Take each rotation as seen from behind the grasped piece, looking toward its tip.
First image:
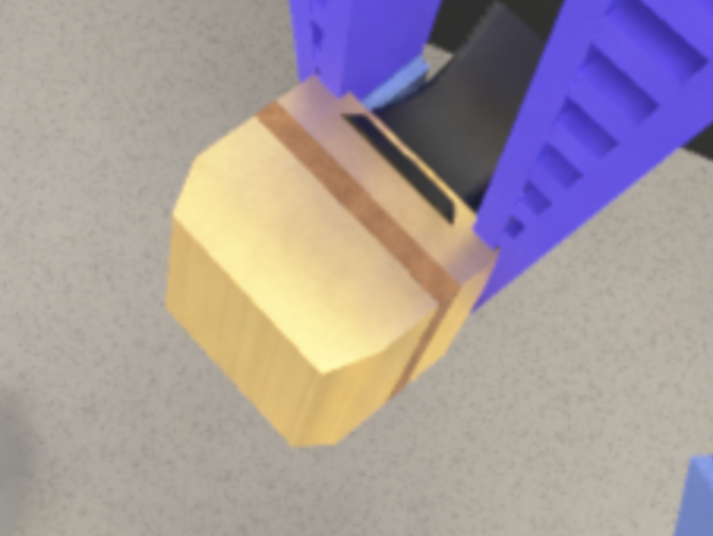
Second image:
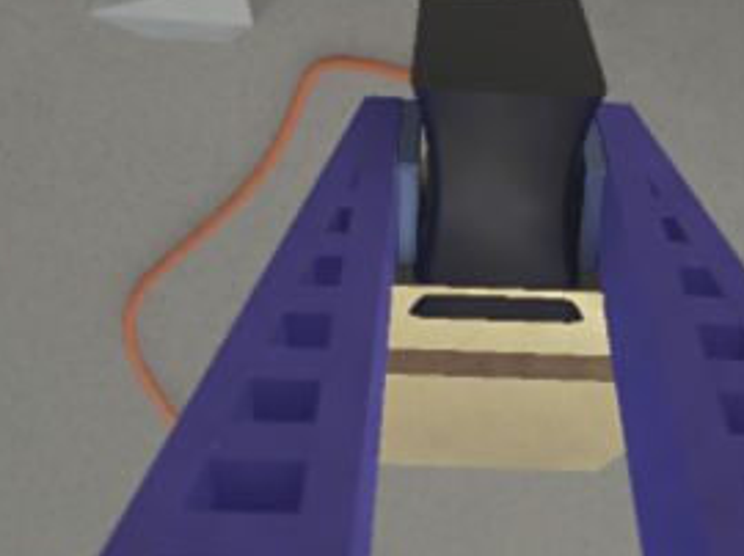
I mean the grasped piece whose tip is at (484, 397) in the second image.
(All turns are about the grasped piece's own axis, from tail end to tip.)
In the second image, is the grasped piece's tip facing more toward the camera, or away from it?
away
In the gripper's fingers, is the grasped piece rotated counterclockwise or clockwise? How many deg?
0°
